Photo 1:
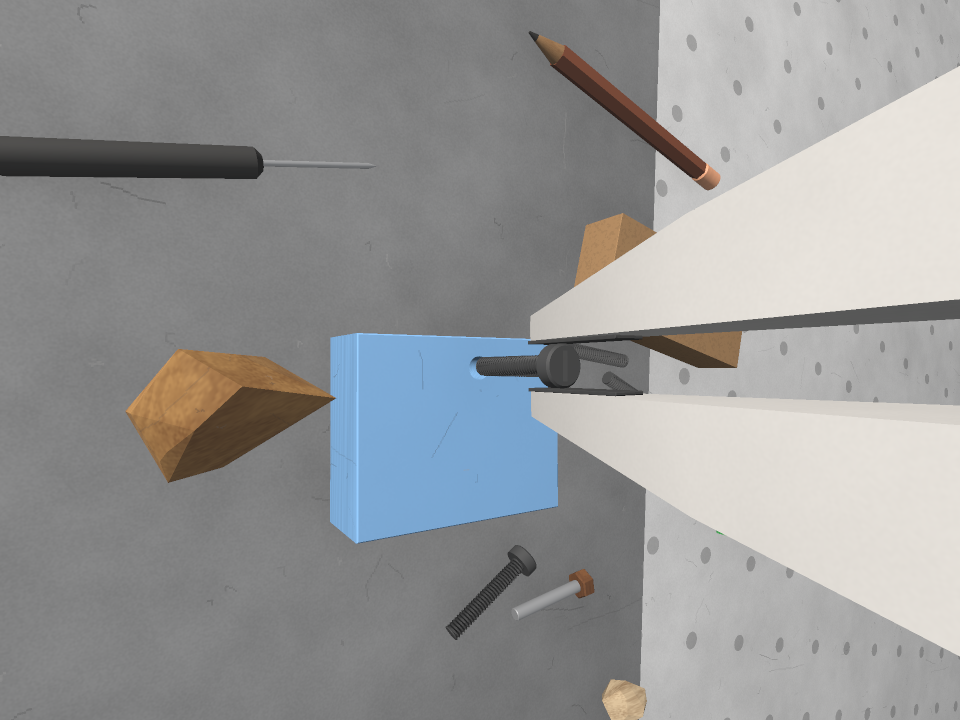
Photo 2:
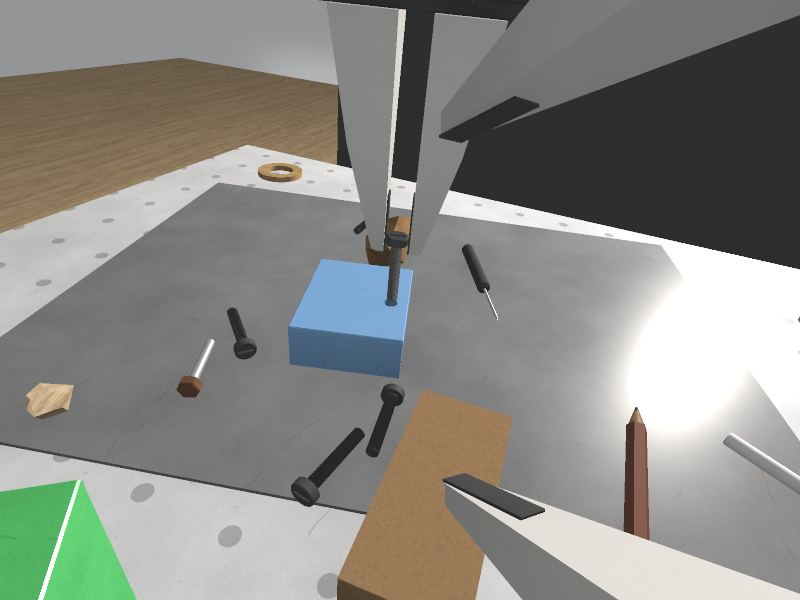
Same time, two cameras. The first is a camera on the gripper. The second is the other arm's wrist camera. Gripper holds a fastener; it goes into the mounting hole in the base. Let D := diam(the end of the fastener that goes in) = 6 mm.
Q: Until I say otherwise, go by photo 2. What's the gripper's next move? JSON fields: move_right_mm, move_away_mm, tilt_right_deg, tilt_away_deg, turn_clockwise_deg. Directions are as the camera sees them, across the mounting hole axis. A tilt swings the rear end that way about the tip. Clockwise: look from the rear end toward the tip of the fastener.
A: {"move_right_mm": -0.5, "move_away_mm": -0.2, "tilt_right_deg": 0, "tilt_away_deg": 0, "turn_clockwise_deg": 0}
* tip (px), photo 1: (483,366)
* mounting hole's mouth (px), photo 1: (479,367)
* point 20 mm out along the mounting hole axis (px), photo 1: (516,367)
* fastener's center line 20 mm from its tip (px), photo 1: (521,366)
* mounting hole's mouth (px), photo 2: (390,302)
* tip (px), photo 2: (391,298)
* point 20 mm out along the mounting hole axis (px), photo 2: (393,271)
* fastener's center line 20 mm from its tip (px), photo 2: (394,267)
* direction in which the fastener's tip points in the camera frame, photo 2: [-0.09, 0.83, 0.55]
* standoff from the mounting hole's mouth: 3 mm
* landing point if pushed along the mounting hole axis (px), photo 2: (391,302)
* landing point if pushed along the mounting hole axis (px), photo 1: (478,366)
